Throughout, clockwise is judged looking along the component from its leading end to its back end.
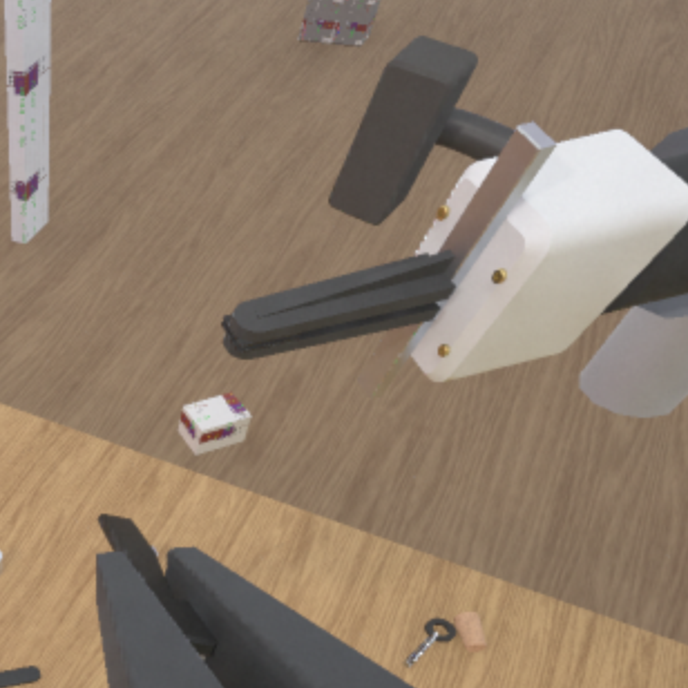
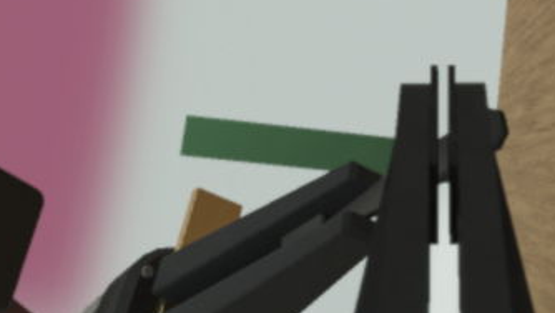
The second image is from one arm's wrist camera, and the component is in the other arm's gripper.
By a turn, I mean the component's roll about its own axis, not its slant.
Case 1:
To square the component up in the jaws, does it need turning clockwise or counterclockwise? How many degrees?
clockwise, 15 degrees

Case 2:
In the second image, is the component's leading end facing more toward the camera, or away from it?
toward
